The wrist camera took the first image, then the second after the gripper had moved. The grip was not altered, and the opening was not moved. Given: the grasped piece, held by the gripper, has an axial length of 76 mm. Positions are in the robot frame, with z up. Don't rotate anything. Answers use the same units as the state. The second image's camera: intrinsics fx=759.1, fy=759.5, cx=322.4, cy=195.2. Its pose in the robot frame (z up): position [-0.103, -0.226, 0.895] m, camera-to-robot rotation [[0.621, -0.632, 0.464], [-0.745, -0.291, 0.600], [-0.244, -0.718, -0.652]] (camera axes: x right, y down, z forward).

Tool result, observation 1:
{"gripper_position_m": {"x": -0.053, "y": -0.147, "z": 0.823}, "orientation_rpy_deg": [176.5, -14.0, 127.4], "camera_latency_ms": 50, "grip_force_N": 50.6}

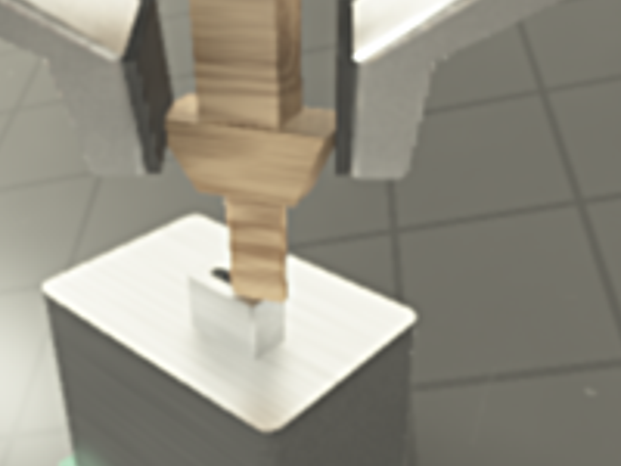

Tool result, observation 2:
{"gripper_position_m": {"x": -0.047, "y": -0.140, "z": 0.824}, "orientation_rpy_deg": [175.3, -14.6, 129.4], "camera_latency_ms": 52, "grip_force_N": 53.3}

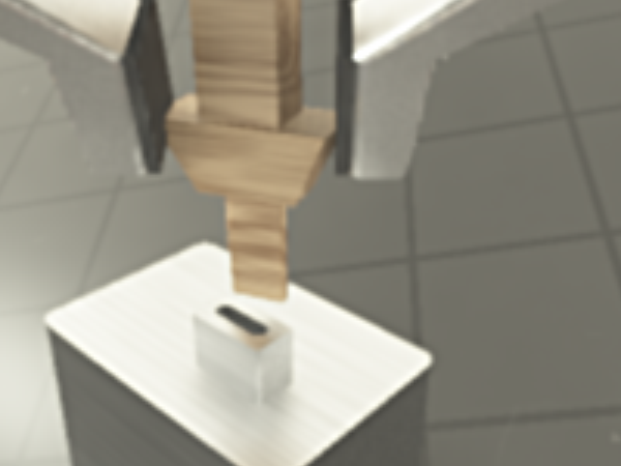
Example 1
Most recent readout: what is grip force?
53.3 N

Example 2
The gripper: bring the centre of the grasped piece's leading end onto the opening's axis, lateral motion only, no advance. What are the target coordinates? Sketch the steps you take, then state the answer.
Now at {"x": -0.047, "y": -0.140, "z": 0.824}
Move by {"x": -0.004, "y": 0.000, "z": 0.002}
x: -0.047 - 0.004 = -0.051
y: -0.140 + 0.000 = -0.140
z: 0.824 + 0.002 = 0.826
So: {"x": -0.051, "y": -0.140, "z": 0.826}
